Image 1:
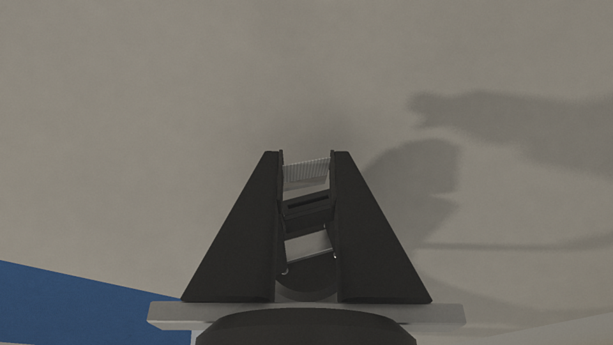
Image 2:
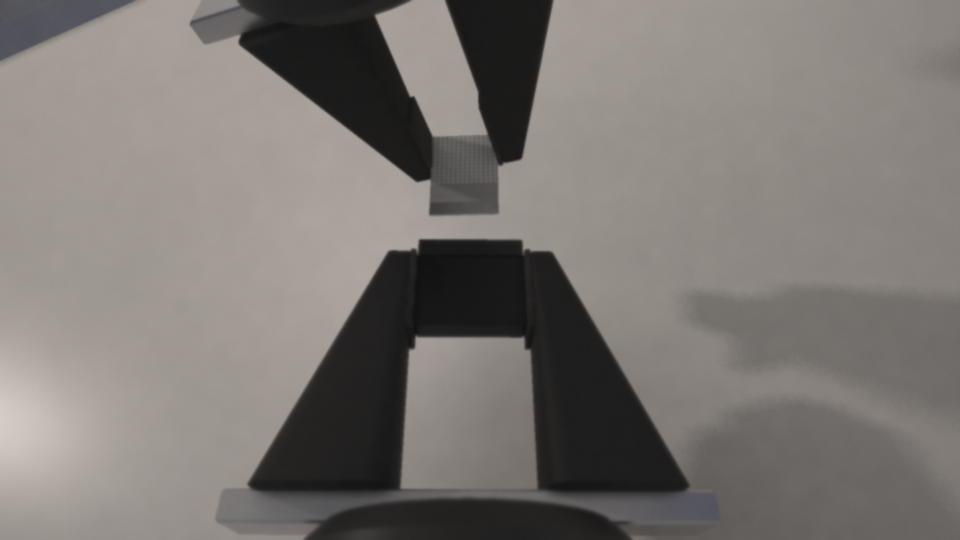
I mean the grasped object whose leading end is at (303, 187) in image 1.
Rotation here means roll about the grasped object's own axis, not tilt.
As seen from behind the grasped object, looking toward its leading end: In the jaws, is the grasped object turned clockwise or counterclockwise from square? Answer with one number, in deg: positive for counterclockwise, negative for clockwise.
+13

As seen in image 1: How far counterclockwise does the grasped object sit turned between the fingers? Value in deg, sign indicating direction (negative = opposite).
+13
